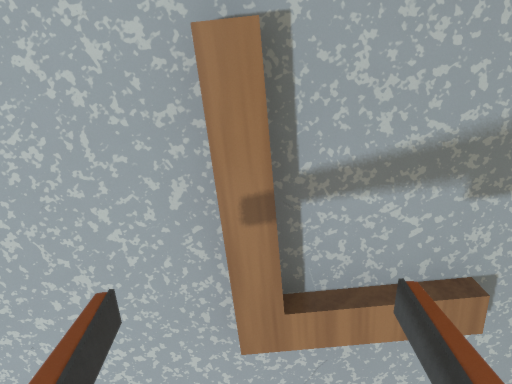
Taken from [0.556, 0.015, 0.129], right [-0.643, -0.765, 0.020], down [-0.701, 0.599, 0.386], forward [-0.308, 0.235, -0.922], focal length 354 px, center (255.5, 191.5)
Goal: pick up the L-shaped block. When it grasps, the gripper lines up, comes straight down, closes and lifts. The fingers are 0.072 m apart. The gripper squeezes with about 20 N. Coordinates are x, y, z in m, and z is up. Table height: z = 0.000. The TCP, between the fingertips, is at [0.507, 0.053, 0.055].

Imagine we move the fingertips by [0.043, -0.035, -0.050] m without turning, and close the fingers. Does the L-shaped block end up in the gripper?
Yes.
